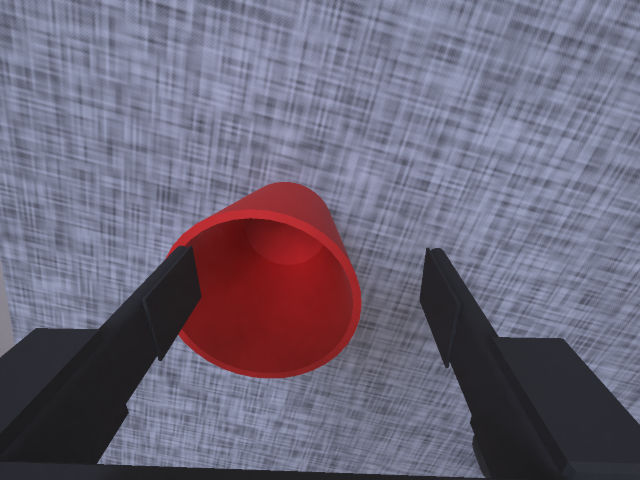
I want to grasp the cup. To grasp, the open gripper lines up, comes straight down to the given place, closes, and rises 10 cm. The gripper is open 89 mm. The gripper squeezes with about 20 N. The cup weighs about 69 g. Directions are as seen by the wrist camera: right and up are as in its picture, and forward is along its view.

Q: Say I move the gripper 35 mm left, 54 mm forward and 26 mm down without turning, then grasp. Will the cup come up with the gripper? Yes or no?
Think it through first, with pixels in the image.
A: Open fingertips: [169, 309] and [328, 312]
Their height above the table: 51 mm
Way in: a finger hits the cup at [328, 361].
Answer: No

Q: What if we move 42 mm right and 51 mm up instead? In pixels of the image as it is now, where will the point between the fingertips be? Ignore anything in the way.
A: [414, 143]

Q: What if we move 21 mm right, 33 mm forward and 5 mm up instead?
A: [352, 255]

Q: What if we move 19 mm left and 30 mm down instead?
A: [261, 349]

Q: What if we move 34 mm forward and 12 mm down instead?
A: [310, 291]

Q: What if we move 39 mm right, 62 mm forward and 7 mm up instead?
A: [379, 250]

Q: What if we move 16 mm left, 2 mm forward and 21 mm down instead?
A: [268, 325]

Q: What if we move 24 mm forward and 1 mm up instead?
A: [310, 265]

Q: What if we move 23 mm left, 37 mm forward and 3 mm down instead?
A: [265, 272]
